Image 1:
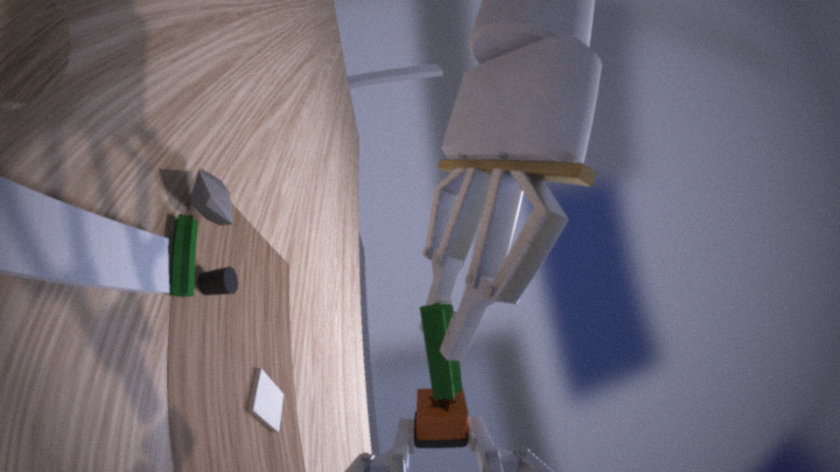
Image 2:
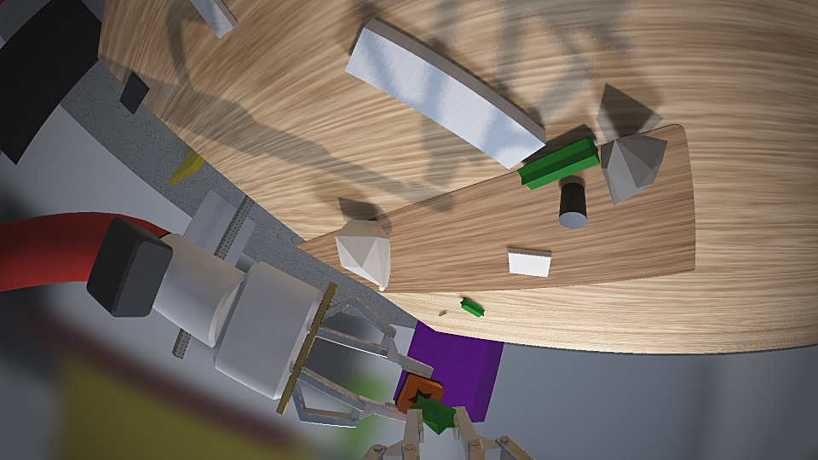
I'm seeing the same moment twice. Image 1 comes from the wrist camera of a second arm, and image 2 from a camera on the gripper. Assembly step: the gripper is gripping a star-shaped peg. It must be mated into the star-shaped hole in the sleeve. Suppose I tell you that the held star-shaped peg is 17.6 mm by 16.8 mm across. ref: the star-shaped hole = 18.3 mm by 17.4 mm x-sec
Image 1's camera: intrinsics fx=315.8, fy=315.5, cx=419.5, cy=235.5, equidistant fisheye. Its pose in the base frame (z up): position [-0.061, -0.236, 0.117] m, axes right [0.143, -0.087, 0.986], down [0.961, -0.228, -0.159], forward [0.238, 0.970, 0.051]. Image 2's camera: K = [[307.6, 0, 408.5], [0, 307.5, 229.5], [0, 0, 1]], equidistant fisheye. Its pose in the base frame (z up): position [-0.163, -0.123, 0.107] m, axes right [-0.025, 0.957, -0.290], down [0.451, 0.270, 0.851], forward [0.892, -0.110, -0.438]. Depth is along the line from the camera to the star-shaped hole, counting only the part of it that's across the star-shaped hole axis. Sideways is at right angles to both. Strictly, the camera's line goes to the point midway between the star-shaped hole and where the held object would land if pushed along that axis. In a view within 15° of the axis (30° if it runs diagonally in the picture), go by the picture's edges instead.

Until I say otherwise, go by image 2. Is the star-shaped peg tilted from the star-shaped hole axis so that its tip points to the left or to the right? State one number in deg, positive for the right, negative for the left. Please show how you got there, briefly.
Tip at (422, 405)
50 mm back along its center line: (442, 419)
If it were straight, that would be at (431, 428)
The difference has a component of 13.6 px to the right
At about 1.81 px/mm, that's 13.6 / 1.81 = 7.5 mm
Its rear end leans asin(7.5 / 50) = 9° that way, so its tip points to the left
=> -9
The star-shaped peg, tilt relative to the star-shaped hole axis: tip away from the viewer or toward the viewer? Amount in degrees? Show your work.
Tip at (422, 405)
50 mm back along its center line: (442, 419)
If it were straight, that would be at (431, 428)
The difference has a component of 4.0 px toward the viewer
At about 1.59 px/mm, that's 4.0 / 1.59 = 2.5 mm
Its rear end leans asin(2.5 / 50) = 3° that way, so its tip points away from the viewer
=> Away, 3°
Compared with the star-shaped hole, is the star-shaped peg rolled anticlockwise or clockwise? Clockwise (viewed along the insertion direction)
Anticlockwise
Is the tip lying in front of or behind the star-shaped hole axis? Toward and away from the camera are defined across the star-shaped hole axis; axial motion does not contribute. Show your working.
Image 2: tip at (422, 405), star-shaped hole at (420, 400)
Image 1: tip at (446, 394), star-shaped hole at (441, 401)
Let g be the gap along the axis, d the offset away from image 2's camera, and s the offset to the right in image 2
s ≈ -0.6 mm
In image 2 it looks 4.3 mm out along the axis: 0.27 g + 0.96 d = 4.3
In image 1 it looks 4.5 mm out along the axis: 0.78 g + 0.46 d + 0.42 s = 4.5
Solving: g = 4.1 mm, d = 3.3 mm
=> Behind
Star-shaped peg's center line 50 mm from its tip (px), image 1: (435, 312)
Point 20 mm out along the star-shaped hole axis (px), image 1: (442, 373)
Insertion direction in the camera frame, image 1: [0.00, 0.99, 0.15]
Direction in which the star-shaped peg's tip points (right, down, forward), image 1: [0.14, 0.99, 0.07]
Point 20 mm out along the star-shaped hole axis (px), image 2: (423, 407)
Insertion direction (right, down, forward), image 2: [-0.06, 0.29, 0.95]
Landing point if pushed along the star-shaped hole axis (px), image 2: (421, 404)
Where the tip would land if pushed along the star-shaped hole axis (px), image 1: (446, 399)
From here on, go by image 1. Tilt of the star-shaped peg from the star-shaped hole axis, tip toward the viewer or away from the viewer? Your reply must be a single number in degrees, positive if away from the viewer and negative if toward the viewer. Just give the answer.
-4
